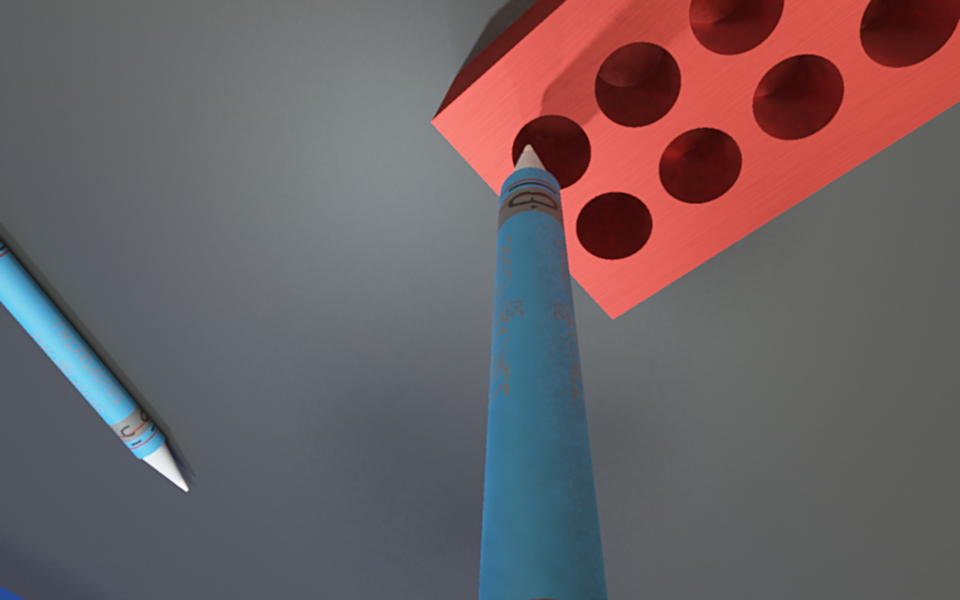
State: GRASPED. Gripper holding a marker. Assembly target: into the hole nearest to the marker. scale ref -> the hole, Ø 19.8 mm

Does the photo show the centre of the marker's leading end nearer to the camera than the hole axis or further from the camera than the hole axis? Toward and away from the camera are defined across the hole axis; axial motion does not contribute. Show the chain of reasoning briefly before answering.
Leading end at (528, 147), hole at (551, 154)
Gap along the axis ≈ 2.7 mm
Pushed straight in, it lands at (529, 143)
Its miss has a component of 8.3 px nearer to the camera
Scale that way ≈ 3.9 px/mm
Offset = 8.3 / 3.9 = 2.1 mm
Final answer: Nearer
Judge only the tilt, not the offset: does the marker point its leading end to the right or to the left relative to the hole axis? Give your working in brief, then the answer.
Leading end at (528, 147)
50 mm back along its center line: (531, 250)
If it were straight, that would be at (515, 241)
The difference has a component of 17.3 px to the right
At about 5.46 px/mm, that's 17.3 / 5.46 = 3.2 mm
Its rear end leans asin(3.2 / 50) = 4° that way, so its leading end points to the left
Final answer: Left
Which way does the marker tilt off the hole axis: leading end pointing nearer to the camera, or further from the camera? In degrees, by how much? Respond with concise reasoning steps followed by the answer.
Leading end at (528, 147)
50 mm back along its center line: (531, 250)
If it were straight, that would be at (515, 241)
The difference has a component of 7.4 px further from the camera
At about 4.85 px/mm, that's 7.4 / 4.85 = 1.5 mm
Its rear end leans asin(1.5 / 50) = 2° that way, so its leading end points nearer to the camera
Final answer: Nearer, 2 deg
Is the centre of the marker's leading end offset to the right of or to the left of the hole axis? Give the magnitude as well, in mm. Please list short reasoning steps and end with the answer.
Leading end at (528, 147), hole at (551, 154)
Gap along the axis ≈ 2.7 mm
Pushed straight in, it lands at (529, 143)
Its miss has a component of 23.1 px to the left
Scale that way ≈ 4.06 px/mm
Offset = 23.1 / 4.06 = 5.7 mm
Final answer: Left, 5.7 mm
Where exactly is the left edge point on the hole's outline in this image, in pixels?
(511, 150)
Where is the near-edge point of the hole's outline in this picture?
(555, 114)
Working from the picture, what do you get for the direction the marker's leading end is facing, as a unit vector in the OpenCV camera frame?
[0.05, -0.56, 0.83]
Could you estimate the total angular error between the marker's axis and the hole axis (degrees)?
4 deg
